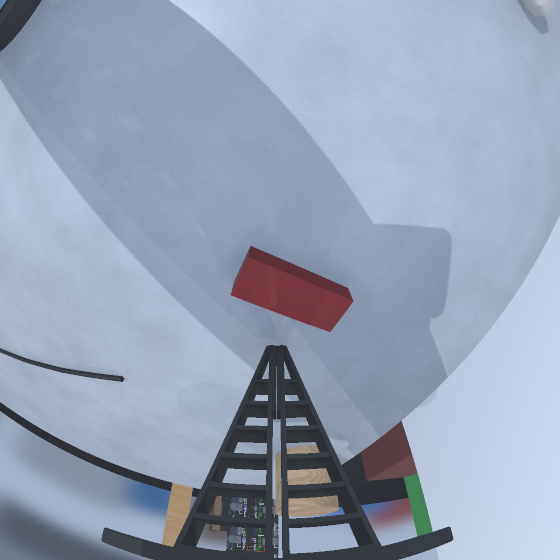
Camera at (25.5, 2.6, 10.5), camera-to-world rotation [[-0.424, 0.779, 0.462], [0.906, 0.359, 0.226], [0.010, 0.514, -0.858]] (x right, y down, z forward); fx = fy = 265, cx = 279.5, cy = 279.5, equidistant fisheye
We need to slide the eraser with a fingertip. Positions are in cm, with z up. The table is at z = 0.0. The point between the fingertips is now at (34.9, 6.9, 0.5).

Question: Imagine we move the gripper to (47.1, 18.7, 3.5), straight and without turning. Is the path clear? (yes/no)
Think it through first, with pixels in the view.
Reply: Path of the gripper's tip: (276, 350) to (336, 481)
Height above the table: 0.5 cm to 3.5 cm
After 14.7 cm, a finger hits the cylinder at (318, 507).
Answer: no
